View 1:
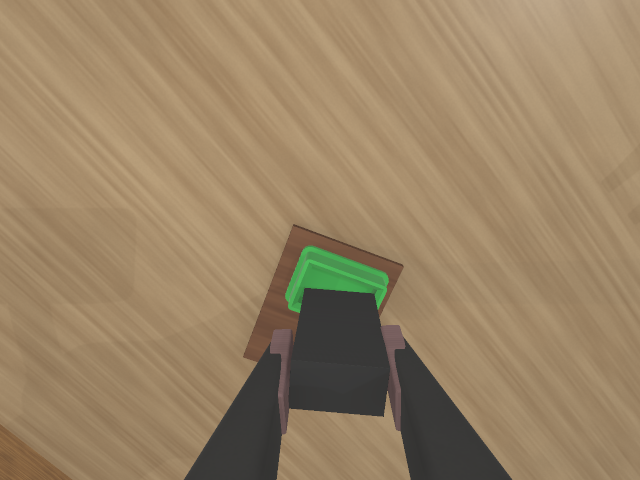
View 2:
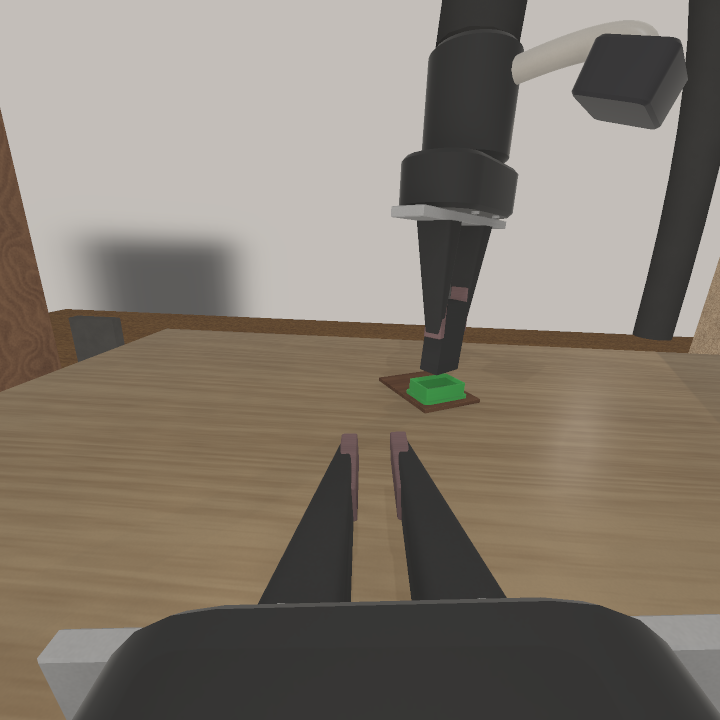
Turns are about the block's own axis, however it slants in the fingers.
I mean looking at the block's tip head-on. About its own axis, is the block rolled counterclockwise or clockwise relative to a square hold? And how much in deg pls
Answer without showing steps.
Counterclockwise, 7.1°
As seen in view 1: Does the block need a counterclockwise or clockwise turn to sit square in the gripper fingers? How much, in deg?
Counterclockwise, 7.1°
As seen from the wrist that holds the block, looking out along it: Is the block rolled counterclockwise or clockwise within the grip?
Clockwise
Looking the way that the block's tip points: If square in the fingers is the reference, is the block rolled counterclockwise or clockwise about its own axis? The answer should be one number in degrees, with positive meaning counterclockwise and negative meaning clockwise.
-7.1
